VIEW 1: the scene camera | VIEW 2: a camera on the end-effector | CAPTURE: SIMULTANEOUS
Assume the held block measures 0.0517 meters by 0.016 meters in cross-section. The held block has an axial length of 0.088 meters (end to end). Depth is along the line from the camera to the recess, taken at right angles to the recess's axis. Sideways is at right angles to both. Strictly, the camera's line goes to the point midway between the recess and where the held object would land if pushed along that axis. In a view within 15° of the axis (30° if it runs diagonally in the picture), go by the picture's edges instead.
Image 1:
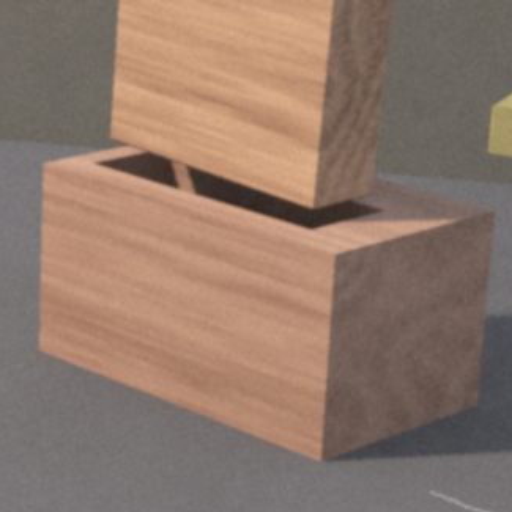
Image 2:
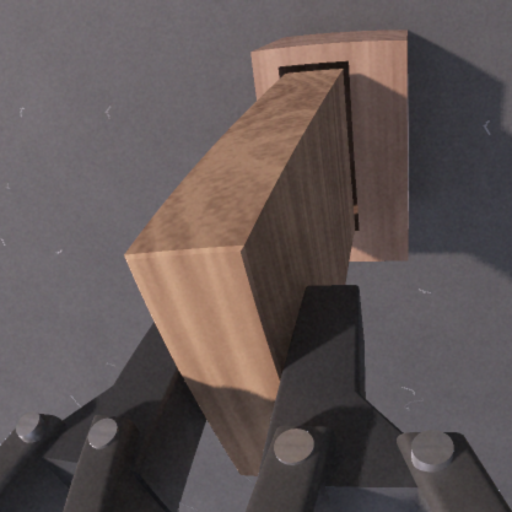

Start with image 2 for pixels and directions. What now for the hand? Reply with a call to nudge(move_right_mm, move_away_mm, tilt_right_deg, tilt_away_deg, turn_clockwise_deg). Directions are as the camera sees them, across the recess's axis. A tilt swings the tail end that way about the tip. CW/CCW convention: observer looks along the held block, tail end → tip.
nudge(-0.6, 1.1, -1, -2, 0)
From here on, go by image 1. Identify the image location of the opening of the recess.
[235, 186]
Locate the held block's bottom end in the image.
[237, 167]
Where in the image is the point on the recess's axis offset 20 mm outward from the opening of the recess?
[240, 80]
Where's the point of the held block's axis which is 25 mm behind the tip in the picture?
[248, 34]
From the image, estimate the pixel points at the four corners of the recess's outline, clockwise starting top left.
[92, 163], [167, 147], [386, 210], [311, 230]
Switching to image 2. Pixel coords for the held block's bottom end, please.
[322, 154]
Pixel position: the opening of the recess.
[320, 153]
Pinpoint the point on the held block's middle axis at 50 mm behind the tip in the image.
[285, 248]
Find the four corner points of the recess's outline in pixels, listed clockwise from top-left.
[278, 66], [348, 60], [359, 231], [299, 232]
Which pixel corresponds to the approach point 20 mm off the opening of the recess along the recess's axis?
[308, 178]
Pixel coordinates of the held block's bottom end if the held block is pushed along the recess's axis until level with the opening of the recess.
[324, 150]
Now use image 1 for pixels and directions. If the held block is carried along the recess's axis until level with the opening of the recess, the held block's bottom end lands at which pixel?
[236, 184]
